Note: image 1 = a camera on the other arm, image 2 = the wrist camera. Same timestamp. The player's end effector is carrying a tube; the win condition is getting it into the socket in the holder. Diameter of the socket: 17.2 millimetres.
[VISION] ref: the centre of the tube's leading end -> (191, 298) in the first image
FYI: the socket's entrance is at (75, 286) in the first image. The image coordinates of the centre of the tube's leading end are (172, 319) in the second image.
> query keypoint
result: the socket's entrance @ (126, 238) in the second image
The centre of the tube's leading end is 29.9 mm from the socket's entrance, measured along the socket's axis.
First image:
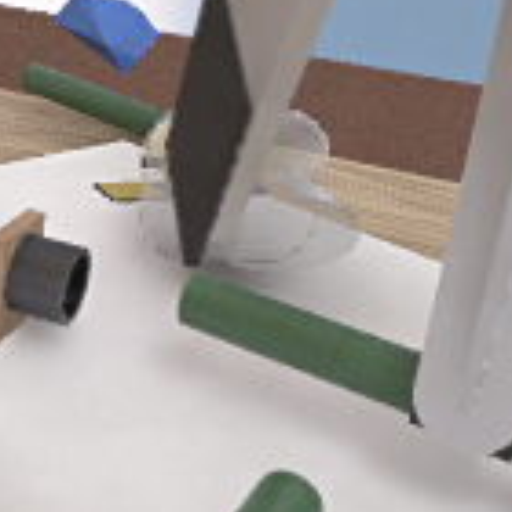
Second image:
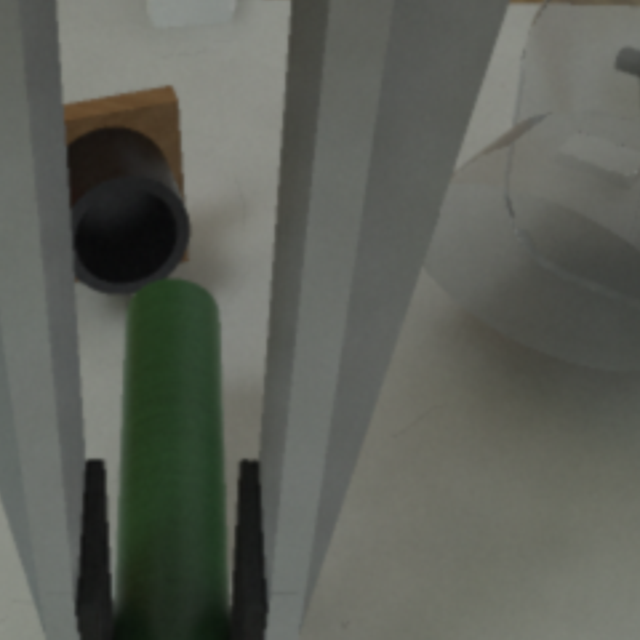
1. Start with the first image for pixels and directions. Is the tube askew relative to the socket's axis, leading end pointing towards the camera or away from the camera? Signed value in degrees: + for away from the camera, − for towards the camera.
11.1
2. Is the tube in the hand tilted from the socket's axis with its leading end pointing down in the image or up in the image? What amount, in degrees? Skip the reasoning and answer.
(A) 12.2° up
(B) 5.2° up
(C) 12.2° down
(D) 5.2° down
B
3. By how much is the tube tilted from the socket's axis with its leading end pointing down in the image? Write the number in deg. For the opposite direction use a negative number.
-5.2
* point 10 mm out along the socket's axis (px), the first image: (111, 297)
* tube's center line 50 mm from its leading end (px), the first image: (391, 374)
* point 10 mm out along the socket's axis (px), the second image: (138, 272)
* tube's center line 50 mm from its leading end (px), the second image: (171, 570)
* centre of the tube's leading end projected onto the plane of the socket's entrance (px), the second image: (133, 209)
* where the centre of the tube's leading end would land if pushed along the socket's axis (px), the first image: (80, 267)
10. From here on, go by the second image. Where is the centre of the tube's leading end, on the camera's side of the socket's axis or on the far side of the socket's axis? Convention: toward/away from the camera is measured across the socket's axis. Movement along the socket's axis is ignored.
camera's side
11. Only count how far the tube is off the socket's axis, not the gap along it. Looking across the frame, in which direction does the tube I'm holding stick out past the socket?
To the right.
